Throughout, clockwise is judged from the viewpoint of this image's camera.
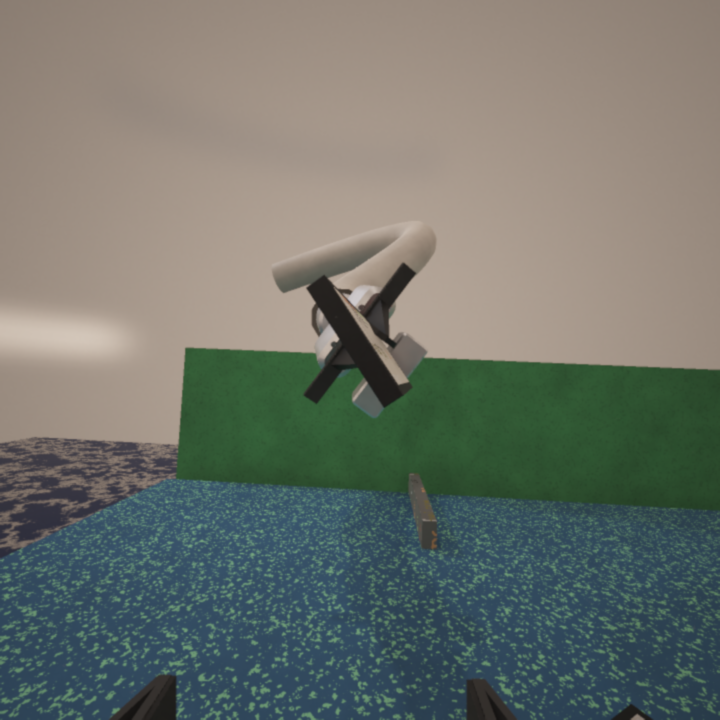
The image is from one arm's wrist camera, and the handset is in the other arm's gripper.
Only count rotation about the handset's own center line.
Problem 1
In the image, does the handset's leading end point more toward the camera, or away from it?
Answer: Toward
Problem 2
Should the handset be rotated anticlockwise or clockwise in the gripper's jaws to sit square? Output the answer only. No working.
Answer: Anticlockwise
